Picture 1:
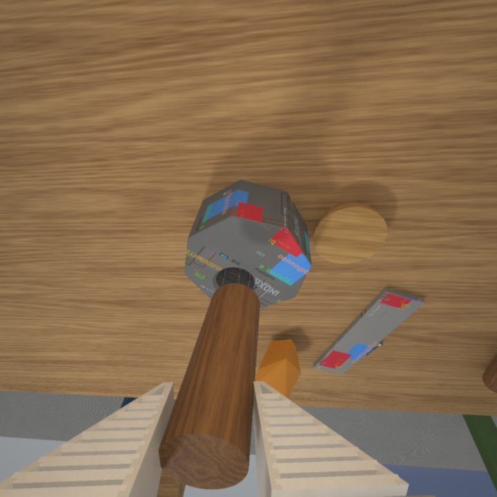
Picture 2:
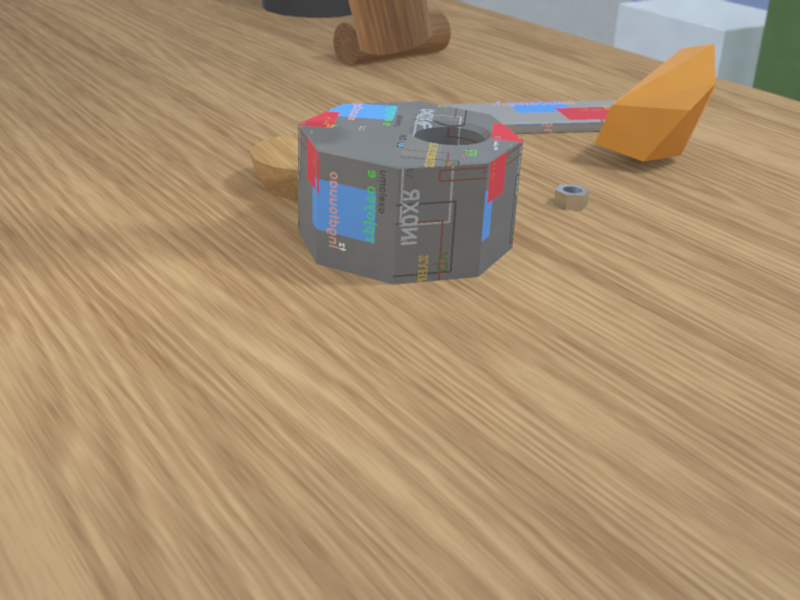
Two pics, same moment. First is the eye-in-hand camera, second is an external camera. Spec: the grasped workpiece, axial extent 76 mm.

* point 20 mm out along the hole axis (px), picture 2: (453, 78)
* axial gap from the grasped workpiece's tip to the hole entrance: 34 mm
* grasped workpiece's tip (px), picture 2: (396, 38)
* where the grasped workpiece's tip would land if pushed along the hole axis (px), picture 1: (242, 260)
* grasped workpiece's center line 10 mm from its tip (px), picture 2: (390, 11)
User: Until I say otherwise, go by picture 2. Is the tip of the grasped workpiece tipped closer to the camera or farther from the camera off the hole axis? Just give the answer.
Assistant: farther
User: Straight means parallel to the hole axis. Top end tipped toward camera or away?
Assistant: toward
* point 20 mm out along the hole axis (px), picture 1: (231, 307)
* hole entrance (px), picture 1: (235, 283)
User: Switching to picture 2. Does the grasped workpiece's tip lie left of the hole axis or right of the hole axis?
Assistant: left
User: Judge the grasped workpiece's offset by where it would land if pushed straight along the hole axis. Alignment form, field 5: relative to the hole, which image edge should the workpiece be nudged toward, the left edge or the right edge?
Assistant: Right edge
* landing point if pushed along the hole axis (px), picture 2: (392, 134)
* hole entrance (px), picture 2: (449, 132)
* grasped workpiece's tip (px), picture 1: (235, 304)
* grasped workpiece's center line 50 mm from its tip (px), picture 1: (219, 384)
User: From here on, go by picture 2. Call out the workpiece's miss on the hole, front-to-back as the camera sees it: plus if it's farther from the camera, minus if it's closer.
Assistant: -7 mm
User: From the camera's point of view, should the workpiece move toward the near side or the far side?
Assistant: Toward the far side.
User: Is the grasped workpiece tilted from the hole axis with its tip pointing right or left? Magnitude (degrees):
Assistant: right, 14.0 degrees
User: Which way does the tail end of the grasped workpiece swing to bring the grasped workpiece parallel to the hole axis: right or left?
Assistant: right
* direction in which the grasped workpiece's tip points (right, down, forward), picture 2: [0.20, 0.81, 0.55]
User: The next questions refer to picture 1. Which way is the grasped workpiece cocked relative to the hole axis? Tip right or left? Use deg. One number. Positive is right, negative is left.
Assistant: 2.0
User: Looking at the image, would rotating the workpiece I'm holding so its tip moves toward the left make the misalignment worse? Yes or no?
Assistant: No
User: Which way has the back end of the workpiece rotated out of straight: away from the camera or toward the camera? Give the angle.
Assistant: Toward the camera, 16.3°
